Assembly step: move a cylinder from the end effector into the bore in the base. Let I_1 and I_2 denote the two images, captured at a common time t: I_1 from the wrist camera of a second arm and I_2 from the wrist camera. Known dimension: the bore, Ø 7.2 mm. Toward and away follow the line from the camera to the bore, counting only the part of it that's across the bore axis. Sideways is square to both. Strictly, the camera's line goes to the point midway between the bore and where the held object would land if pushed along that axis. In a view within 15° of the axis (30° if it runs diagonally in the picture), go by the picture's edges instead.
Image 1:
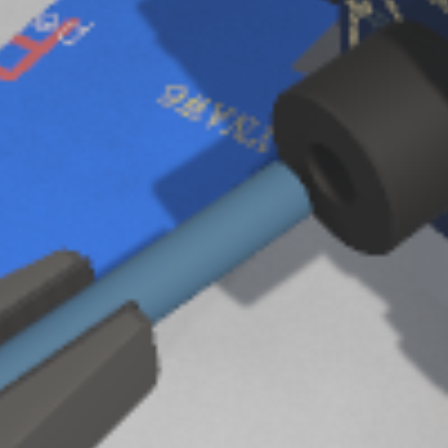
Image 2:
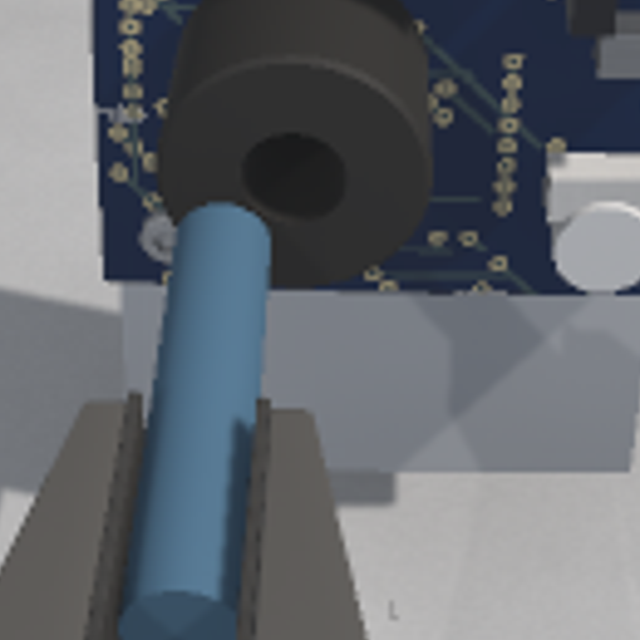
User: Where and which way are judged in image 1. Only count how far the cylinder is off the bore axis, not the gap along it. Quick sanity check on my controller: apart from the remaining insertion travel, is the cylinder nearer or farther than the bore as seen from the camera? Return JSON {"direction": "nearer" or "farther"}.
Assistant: {"direction": "farther"}
